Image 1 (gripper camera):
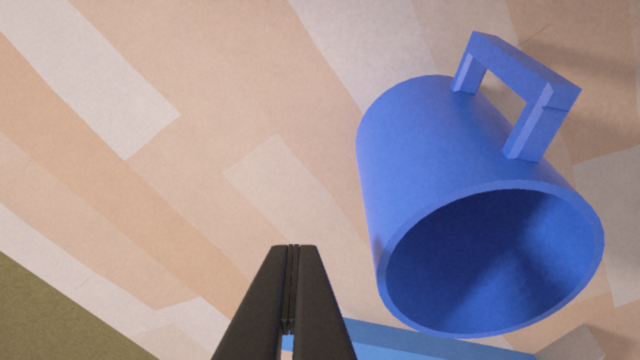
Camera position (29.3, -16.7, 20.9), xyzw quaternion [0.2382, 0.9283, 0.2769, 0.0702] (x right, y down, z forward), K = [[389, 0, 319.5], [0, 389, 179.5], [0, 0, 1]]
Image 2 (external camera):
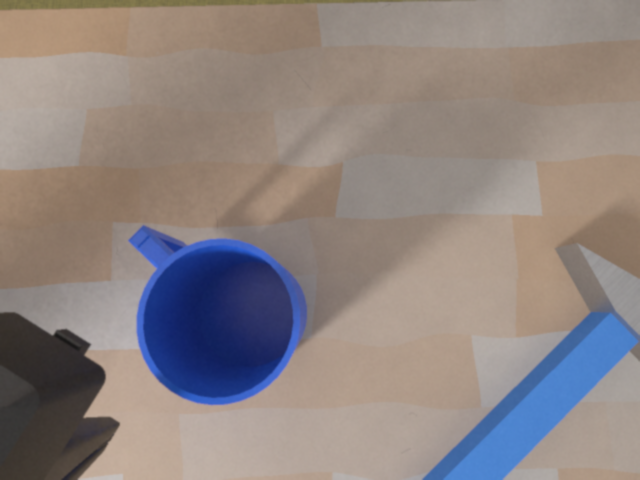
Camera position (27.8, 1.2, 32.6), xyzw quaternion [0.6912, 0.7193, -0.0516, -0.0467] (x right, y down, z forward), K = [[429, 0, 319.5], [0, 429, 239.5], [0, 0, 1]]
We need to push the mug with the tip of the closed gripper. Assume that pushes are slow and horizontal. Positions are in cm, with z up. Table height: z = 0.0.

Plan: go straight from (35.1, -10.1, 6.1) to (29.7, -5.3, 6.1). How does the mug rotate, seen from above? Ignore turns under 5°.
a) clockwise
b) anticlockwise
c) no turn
c
